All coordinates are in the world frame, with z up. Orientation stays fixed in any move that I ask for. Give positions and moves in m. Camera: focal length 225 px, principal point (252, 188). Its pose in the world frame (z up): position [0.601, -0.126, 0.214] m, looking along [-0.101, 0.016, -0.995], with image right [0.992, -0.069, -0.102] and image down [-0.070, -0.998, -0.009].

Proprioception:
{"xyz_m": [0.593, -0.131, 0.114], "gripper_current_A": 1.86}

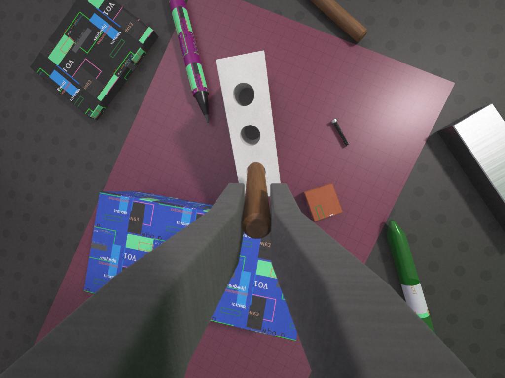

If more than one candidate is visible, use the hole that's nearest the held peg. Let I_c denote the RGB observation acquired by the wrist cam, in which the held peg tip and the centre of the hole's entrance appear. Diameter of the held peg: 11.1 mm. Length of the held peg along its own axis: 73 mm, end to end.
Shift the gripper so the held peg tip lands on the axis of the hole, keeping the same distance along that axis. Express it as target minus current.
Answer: [-0.001, -0.005, -0.002]
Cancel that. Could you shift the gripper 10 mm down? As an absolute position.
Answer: [0.593, -0.131, 0.104]
